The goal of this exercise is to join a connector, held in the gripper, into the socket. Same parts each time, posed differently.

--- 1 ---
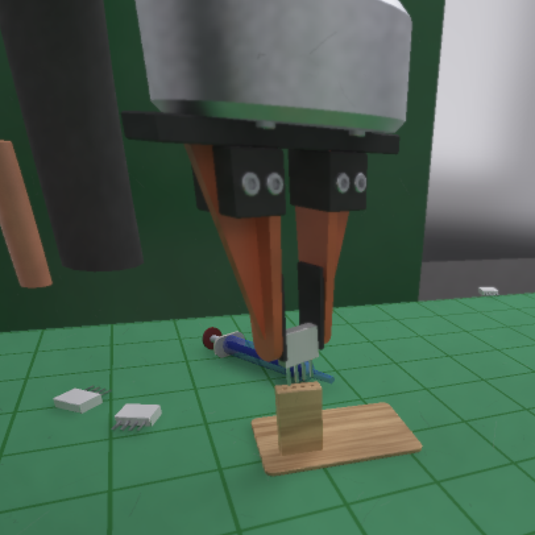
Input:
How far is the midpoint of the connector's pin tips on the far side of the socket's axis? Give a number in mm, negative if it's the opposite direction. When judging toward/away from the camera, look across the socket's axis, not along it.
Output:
-4
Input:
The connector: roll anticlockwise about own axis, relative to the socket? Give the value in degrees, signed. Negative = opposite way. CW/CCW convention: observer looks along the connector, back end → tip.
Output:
+26
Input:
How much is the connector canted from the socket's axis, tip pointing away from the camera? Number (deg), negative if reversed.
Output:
+1
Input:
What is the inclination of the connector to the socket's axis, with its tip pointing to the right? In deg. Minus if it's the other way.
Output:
+2
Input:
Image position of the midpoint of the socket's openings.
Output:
(298, 386)

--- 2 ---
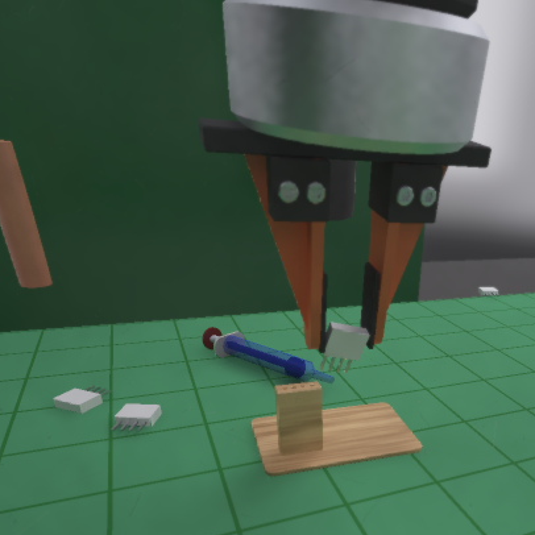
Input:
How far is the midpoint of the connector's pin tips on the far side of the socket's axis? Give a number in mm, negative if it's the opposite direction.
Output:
+6
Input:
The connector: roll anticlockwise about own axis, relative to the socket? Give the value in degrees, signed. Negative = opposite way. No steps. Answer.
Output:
0
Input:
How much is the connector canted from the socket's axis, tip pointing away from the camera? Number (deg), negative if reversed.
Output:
+13
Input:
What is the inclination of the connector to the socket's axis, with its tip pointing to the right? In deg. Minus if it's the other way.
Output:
-18
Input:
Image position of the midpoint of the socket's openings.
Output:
(298, 386)

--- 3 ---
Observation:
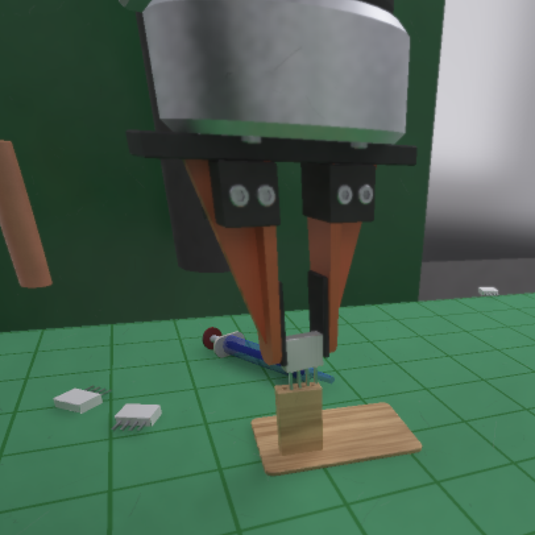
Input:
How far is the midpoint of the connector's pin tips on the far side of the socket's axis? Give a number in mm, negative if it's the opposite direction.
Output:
-2
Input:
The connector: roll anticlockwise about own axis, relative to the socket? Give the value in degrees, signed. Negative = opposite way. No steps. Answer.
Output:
+14
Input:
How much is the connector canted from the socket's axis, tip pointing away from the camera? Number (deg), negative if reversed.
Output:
0
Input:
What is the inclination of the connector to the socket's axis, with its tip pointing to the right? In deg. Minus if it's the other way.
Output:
+1
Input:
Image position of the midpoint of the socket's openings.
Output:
(298, 386)

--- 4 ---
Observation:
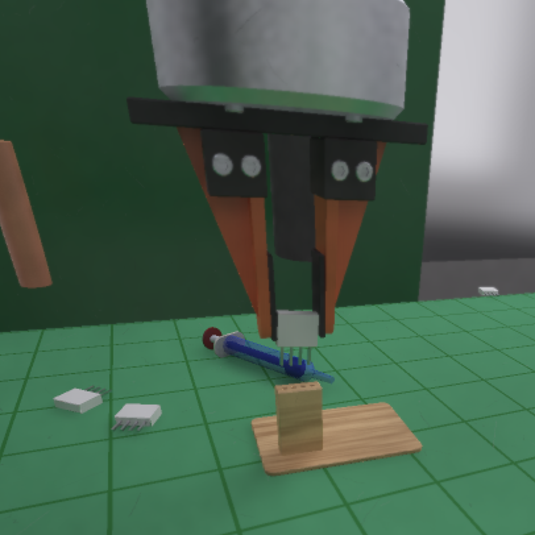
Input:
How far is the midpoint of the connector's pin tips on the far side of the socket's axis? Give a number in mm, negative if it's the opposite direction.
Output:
+3
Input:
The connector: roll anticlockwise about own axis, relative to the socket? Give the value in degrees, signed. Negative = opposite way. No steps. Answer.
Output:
0
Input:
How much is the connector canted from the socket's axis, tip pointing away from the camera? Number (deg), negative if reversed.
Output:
-1
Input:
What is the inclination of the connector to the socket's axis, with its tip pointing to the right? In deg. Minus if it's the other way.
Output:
-4
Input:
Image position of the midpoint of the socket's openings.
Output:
(298, 386)

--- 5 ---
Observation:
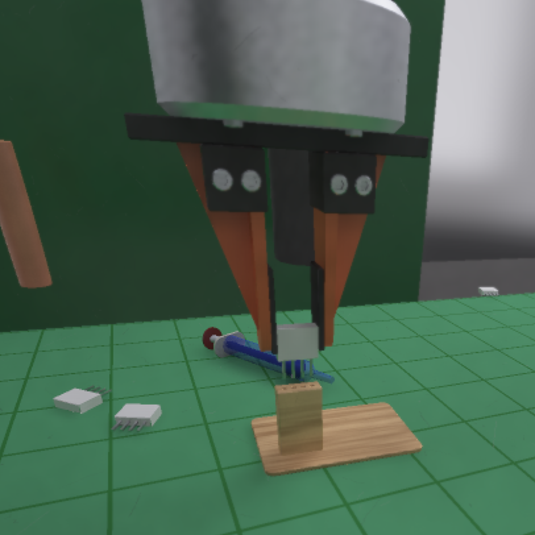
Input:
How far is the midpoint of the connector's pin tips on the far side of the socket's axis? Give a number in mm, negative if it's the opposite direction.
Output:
0
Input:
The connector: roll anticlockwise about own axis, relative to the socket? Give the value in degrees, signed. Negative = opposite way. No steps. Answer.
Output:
0
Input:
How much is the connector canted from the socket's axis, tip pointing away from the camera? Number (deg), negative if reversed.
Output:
0
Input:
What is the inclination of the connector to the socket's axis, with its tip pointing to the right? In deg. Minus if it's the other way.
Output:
0
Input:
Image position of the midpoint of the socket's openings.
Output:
(298, 386)
